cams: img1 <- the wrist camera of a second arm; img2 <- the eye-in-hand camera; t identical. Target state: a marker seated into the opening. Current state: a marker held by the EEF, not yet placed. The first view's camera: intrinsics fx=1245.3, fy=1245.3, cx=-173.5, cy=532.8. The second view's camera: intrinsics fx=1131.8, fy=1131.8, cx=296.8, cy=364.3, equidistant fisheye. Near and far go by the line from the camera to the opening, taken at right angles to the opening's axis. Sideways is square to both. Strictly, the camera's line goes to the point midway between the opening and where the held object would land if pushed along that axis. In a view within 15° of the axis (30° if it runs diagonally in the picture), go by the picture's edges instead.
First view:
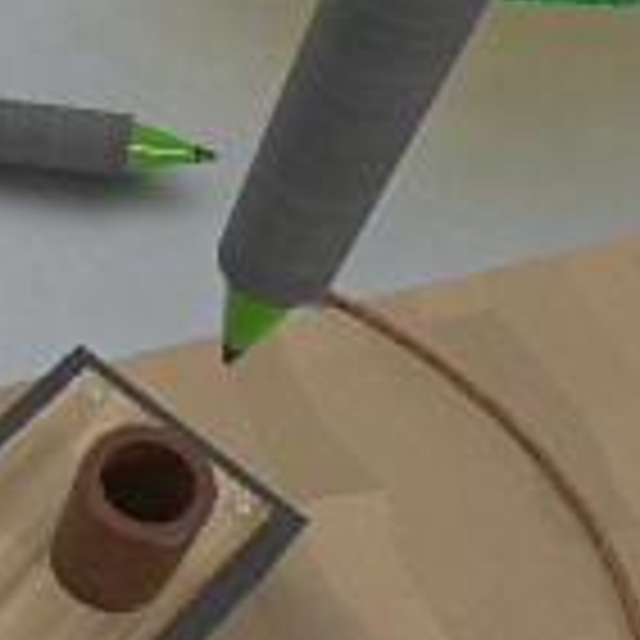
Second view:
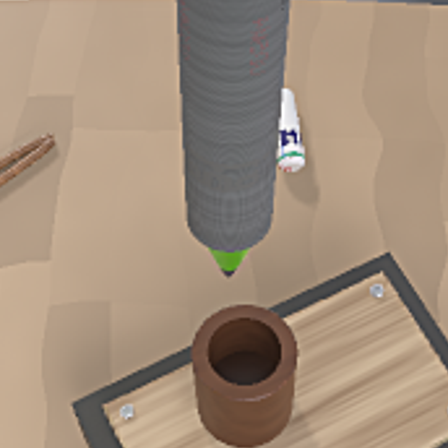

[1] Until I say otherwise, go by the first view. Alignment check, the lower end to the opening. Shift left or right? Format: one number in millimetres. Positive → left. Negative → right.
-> 2.4
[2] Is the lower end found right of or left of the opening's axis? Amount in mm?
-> right, 2.4 mm
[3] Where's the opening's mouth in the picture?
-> [148, 481]
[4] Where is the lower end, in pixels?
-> [227, 360]
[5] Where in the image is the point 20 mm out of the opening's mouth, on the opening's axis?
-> [175, 429]
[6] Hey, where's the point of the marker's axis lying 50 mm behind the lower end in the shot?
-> [332, 142]
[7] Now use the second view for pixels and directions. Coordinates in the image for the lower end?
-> [228, 274]
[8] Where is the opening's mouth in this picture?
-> [244, 351]
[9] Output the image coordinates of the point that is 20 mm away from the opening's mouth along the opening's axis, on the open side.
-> [244, 316]
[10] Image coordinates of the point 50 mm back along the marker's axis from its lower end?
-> [230, 147]
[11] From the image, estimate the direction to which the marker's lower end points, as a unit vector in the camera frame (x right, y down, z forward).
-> [-0.06, 0.39, 0.92]
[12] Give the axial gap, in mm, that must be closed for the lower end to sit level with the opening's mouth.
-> 40.8 mm
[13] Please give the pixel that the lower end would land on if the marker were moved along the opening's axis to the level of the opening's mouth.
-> [231, 351]
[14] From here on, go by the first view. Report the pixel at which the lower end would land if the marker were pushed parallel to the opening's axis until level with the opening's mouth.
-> [164, 477]
